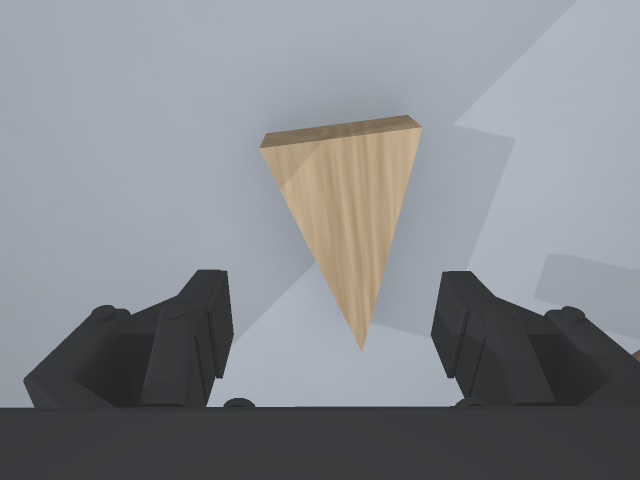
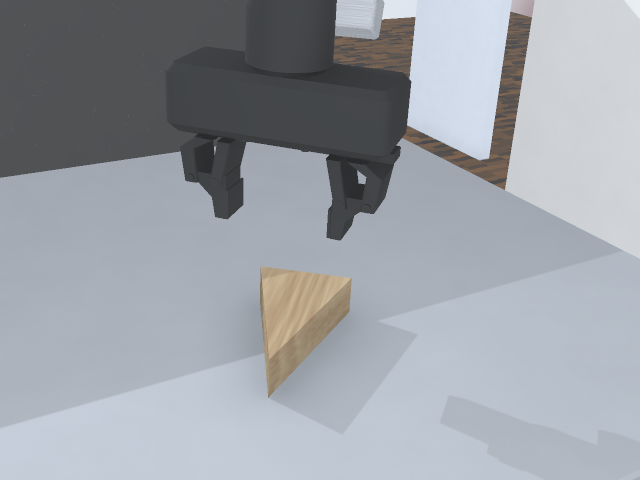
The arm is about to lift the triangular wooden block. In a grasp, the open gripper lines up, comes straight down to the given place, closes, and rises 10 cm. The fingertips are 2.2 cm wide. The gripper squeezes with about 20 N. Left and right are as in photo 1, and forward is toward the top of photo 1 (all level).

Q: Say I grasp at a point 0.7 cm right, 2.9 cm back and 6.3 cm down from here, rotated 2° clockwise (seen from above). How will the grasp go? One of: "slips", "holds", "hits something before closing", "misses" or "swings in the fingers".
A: holds
